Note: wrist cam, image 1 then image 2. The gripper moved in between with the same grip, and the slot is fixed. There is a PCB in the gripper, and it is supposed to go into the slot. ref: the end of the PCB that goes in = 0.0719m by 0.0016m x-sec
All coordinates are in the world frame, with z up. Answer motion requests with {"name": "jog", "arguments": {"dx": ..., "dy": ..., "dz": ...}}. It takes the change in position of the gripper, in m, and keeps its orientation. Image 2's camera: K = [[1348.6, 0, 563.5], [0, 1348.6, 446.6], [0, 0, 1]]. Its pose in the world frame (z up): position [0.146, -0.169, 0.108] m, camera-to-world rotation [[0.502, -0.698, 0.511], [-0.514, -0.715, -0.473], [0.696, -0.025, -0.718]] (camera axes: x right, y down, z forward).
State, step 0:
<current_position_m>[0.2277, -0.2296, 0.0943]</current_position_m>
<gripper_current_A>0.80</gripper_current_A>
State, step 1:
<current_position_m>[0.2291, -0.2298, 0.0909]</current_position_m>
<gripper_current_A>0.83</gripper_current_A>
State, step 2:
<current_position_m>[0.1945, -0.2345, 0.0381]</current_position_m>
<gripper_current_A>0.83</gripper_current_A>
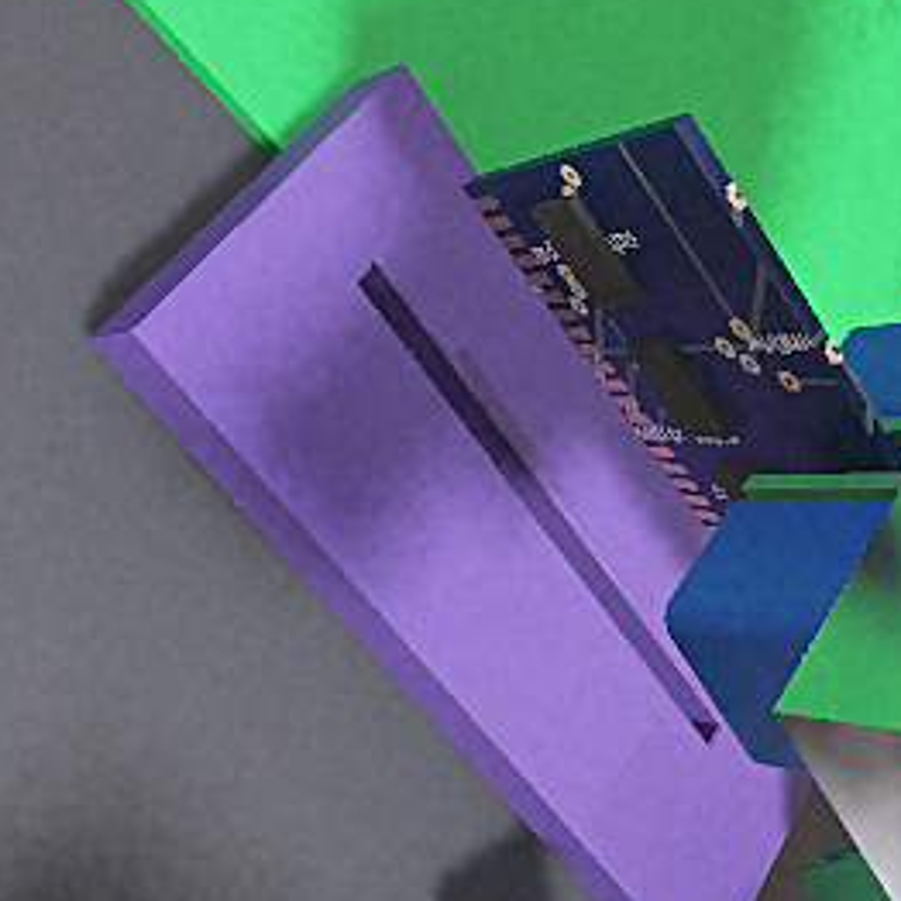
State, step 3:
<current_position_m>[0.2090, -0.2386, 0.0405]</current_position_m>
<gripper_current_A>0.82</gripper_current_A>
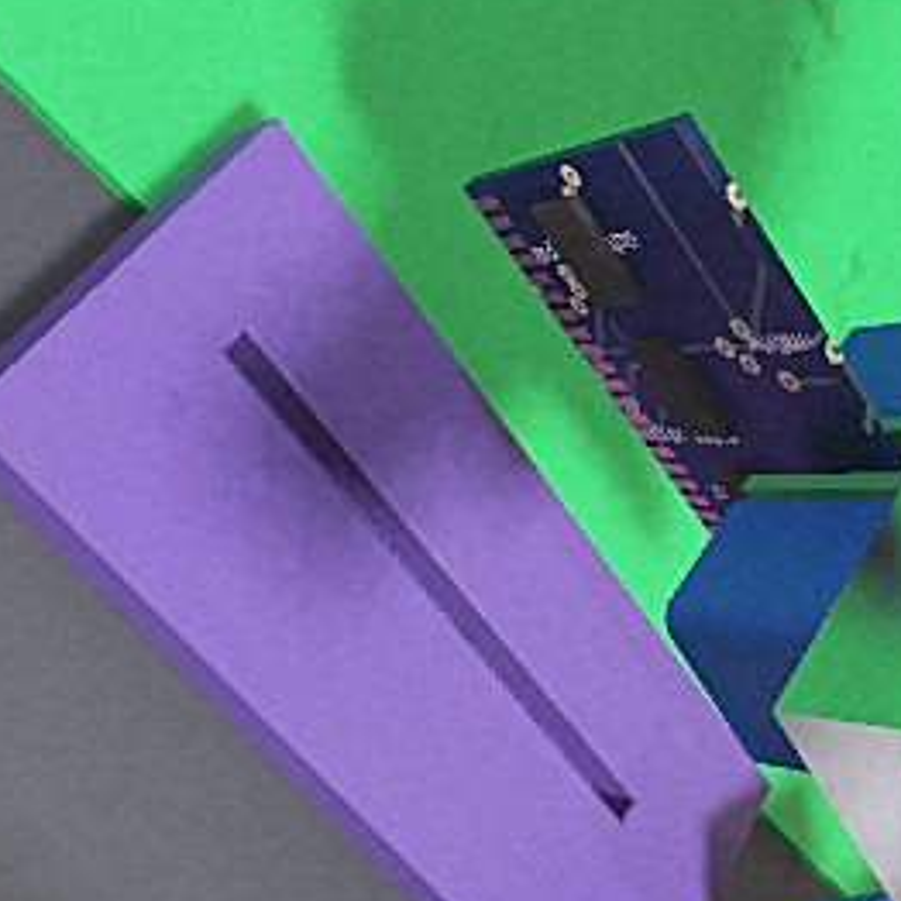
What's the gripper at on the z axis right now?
0.0405 m
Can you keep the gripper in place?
{"name": "jog", "arguments": {"dx": 0.0000, "dy": 0.0000, "dz": 0.0000}}
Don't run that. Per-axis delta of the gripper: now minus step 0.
[-0.0187, -0.0090, -0.0538]
